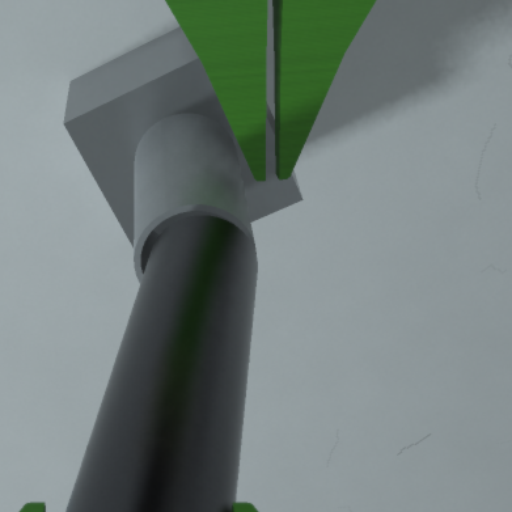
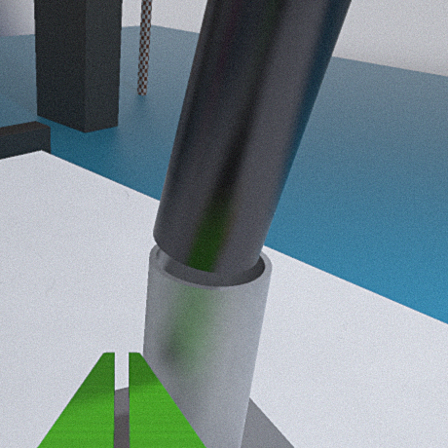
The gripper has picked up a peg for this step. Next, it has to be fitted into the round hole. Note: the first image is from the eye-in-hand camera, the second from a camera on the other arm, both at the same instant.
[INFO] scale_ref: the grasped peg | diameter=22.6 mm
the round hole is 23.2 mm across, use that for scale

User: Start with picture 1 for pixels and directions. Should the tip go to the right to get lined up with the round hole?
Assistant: No

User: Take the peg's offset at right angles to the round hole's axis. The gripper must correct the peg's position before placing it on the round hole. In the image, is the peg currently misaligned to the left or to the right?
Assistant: To the right

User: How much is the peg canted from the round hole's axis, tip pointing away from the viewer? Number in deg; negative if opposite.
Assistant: 6

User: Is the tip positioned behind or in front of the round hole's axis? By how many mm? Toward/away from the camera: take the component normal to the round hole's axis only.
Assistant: 1.0 mm in front
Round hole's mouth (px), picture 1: (195, 260)
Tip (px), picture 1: (203, 266)
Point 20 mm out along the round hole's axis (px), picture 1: (199, 310)
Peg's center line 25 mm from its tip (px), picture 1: (191, 321)
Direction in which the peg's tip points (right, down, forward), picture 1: [0.14, -0.50, 0.85]
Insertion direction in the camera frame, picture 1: [0.00, -0.59, 0.81]
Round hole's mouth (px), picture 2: (210, 259)
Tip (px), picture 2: (205, 242)
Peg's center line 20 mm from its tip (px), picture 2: (232, 153)
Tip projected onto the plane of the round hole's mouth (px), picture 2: (203, 261)
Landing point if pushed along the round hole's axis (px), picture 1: (202, 255)

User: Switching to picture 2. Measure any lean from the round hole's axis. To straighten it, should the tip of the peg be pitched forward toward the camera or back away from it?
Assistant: The tip should be pitched forward toward the camera.

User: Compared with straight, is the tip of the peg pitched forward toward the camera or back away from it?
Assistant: The tip is pitched back away from the camera.

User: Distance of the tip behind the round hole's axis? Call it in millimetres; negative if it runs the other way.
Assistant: -1.3
